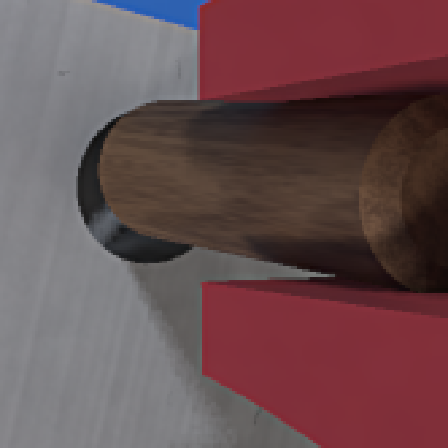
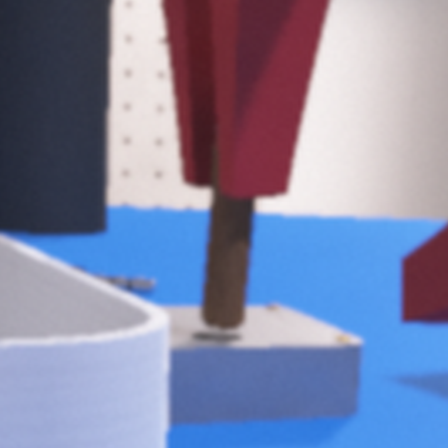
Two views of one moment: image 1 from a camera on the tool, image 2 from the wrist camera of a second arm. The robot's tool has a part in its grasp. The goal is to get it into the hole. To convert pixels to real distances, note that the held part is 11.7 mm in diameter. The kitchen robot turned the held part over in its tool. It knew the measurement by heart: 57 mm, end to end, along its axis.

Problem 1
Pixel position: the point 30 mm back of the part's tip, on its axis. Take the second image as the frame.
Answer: [232, 210]

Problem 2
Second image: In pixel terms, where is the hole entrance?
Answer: [217, 336]

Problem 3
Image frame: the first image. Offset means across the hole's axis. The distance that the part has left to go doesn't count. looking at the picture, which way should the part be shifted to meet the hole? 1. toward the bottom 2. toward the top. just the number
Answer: 1

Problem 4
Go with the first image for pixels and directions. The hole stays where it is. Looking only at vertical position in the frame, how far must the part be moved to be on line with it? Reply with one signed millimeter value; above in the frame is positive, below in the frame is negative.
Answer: -2 mm

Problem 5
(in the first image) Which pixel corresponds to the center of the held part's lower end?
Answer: [158, 168]

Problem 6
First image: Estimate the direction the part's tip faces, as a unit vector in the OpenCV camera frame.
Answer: [-0.26, -0.05, 0.96]

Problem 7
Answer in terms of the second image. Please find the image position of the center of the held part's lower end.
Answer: [221, 327]

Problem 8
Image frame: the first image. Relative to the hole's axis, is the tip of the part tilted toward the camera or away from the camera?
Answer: away

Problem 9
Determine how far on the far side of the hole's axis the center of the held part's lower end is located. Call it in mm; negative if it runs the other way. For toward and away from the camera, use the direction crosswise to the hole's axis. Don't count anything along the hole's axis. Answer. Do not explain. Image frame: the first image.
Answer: 0

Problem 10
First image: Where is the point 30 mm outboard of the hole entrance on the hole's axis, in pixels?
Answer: [296, 203]

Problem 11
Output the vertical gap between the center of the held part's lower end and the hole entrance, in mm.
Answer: 3 mm

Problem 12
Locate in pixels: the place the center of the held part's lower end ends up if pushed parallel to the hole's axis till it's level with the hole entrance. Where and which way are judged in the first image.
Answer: [147, 168]

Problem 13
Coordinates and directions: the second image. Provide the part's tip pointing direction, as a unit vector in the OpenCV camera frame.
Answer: [-0.11, 0.97, 0.23]

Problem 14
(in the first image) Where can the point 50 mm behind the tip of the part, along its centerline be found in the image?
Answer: [411, 192]

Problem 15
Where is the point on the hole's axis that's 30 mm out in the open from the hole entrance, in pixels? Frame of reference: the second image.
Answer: [221, 220]

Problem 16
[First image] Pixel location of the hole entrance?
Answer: [150, 186]

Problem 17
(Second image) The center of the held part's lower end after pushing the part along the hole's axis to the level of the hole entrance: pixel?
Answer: [221, 337]

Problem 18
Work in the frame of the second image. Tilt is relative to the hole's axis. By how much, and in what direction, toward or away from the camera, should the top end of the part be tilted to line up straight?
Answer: 2° toward the camera

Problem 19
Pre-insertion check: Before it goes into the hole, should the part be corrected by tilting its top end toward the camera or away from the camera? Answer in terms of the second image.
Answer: Its top end should be tilted 2° toward the camera.
